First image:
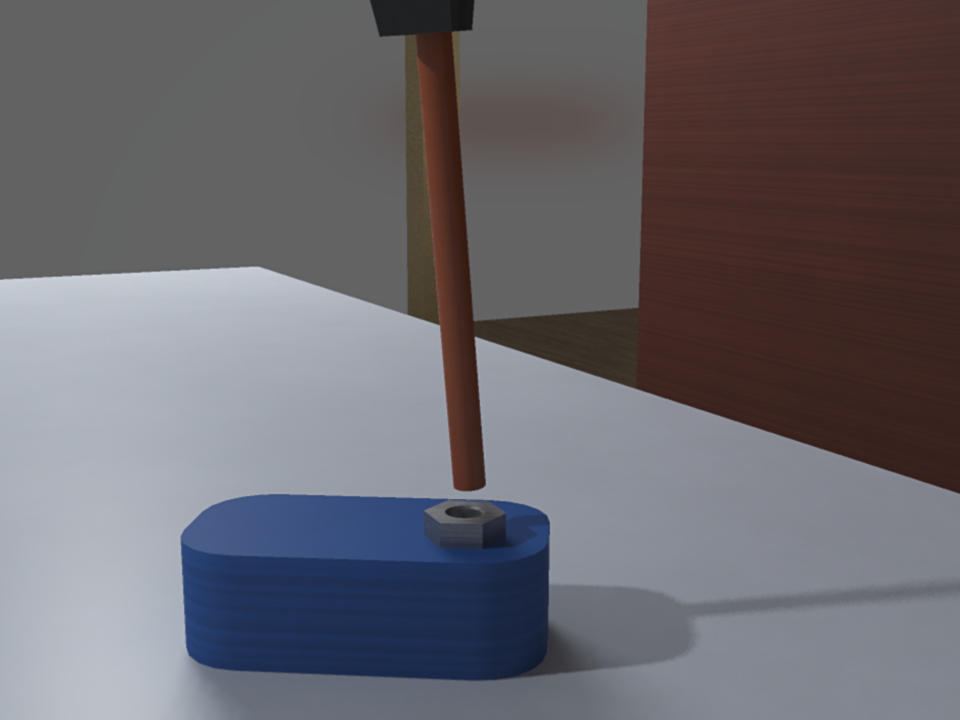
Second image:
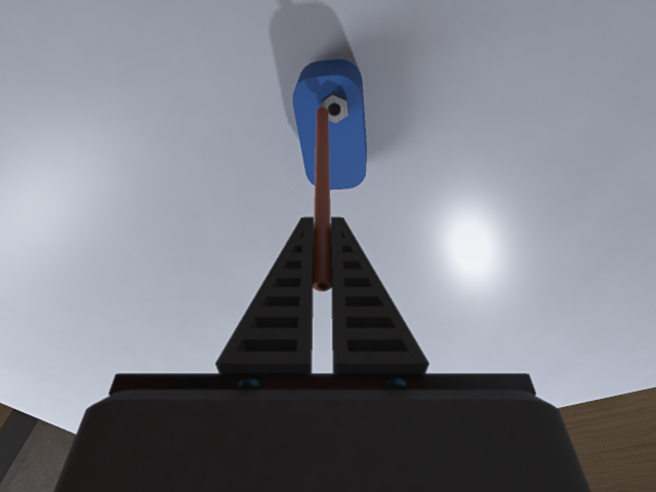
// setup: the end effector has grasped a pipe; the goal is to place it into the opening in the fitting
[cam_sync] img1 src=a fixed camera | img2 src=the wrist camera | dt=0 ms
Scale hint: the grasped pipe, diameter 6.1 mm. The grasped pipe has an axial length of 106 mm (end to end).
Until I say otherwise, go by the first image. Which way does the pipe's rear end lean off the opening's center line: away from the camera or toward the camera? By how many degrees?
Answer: toward, 5 degrees

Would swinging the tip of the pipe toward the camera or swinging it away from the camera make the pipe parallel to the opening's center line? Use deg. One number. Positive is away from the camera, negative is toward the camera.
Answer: -5
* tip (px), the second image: (322, 112)
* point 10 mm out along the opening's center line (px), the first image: (464, 457)
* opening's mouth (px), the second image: (334, 109)

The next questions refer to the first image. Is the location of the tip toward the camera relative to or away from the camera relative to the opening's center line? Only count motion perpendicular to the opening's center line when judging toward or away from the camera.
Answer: away

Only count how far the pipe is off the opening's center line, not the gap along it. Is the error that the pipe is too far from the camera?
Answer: Yes
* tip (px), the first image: (469, 485)

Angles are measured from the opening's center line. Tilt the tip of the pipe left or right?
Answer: Left
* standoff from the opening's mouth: 3.3 mm
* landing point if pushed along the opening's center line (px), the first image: (469, 502)
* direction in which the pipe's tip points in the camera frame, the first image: [0.07, 0.96, 0.27]

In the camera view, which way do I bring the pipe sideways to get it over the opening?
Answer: To the left

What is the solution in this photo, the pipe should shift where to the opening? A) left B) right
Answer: A
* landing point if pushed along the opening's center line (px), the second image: (323, 109)
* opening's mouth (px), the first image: (464, 511)
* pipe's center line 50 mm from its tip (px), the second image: (322, 175)

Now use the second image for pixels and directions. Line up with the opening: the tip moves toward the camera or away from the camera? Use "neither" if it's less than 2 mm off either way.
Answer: neither

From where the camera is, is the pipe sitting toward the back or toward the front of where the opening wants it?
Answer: back
